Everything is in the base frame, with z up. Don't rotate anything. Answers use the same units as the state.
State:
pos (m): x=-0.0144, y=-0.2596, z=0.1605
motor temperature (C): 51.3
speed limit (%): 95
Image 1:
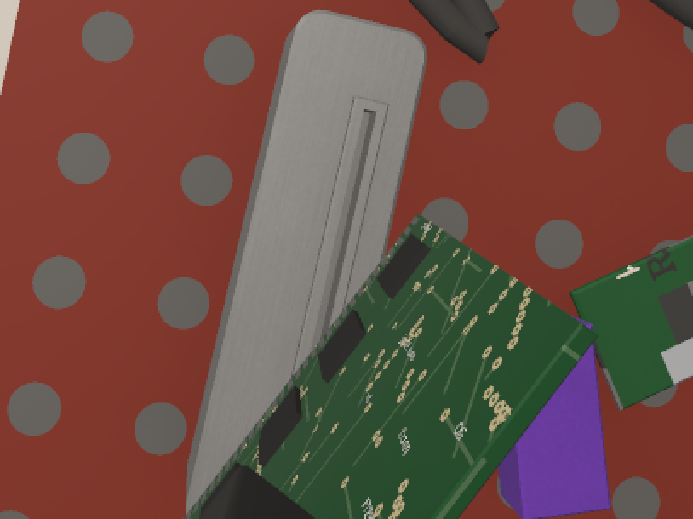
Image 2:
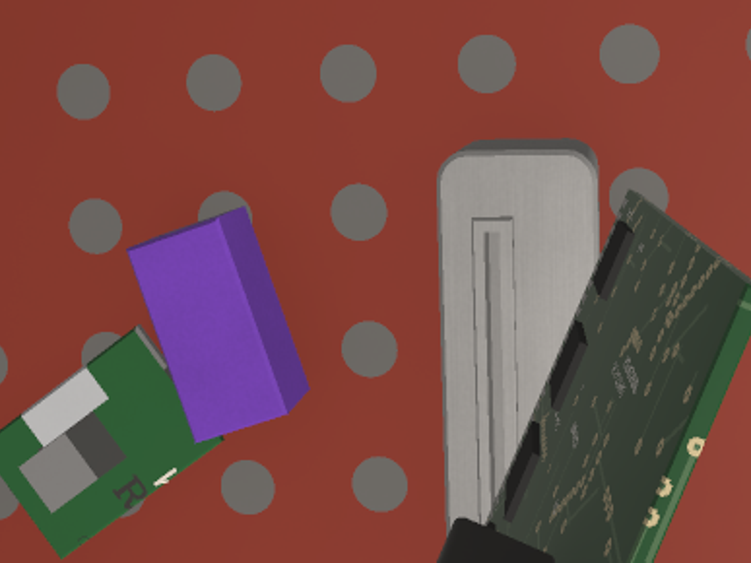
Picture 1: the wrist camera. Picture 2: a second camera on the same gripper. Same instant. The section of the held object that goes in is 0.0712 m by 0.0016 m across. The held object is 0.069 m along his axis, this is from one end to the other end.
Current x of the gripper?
-0.0144

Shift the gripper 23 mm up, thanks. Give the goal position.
x=-0.0144, y=-0.2596, z=0.1835
